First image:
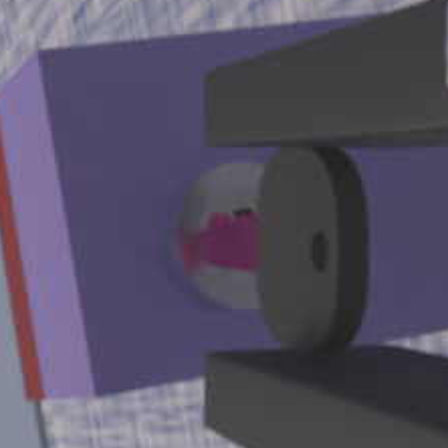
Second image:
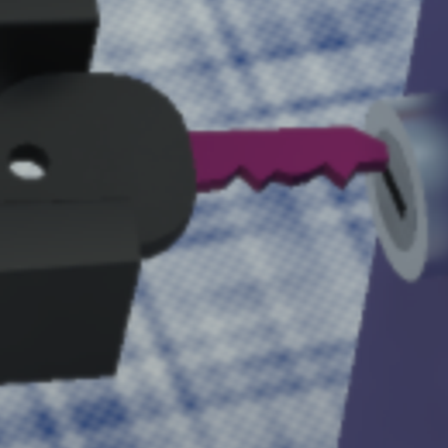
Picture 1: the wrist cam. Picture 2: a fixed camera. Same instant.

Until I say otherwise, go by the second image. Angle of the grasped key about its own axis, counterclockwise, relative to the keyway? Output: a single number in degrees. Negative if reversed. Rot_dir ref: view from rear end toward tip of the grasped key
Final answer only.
-8

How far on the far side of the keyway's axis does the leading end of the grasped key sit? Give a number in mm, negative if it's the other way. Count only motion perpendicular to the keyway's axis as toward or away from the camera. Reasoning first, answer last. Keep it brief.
The second image: tip at [386, 157], keyway at [394, 190]
The first image: tip at [206, 237], keyway at [247, 235]
Let g be the gap along the axis, d the offset away from the second image's camera, and s the offset downward in the second image
s ≈ -3.3 mm
In the second image it looks 0.2 mm out along the axis: 0.95 g + 0.3 d = 0.2
In the first image it looks -1.1 mm across the axis (down is positive): 0.71 d - 0.7 s = -1.1
Solving: g = 1.7 mm, d = -4.8 mm
Answer: -4.8

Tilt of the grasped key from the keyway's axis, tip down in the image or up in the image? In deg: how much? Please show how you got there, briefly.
Tip at [386, 157]
30 mm back along its center line: [79, 168]
If it were straight, that would be at [89, 203]
The difference has a component of 36.9 px up in the image
At about 10.37 px/mm, that's 36.9 / 10.37 = 3.6 mm
Its rear end leans asin(3.6 / 30) = 7° that way, so its tip points down in the image
Answer: 7 deg down

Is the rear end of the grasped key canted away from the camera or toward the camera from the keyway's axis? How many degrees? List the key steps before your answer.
If it were straight, the grasped key would be seen about 73° from end-on
It's seen about 78° from end-on
Its rear end leans 78 - 73 = 5° away from the camera, so its tip points toward the camera
Answer: 5 deg away

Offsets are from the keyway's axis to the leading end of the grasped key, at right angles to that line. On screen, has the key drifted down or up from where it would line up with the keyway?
Up

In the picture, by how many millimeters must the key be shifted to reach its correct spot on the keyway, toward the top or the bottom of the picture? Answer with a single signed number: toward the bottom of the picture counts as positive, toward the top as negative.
+3.3 mm
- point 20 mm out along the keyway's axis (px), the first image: [313, 214]
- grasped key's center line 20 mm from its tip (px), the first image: [272, 244]
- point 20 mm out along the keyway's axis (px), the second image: [198, 221]
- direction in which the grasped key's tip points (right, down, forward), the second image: [1.00, -0.03, 0.00]
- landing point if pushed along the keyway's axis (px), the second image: [403, 154]
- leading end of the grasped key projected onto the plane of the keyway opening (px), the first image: [201, 239]

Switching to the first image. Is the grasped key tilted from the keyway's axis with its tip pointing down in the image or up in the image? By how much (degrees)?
8 deg up

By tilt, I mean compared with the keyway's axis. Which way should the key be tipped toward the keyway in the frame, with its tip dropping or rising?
dropping
